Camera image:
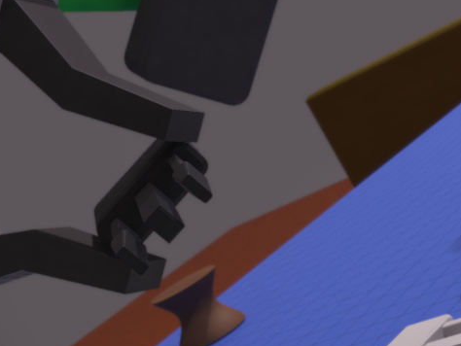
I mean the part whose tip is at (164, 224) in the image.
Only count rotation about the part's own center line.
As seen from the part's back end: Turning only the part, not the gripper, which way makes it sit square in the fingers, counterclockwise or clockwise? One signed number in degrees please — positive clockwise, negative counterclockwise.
27
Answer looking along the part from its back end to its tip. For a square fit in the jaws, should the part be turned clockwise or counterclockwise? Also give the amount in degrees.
Clockwise, 27 degrees
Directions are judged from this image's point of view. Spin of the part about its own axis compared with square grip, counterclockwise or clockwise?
Clockwise
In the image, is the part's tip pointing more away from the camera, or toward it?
Toward
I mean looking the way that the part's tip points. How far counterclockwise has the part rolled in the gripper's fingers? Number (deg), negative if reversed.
27
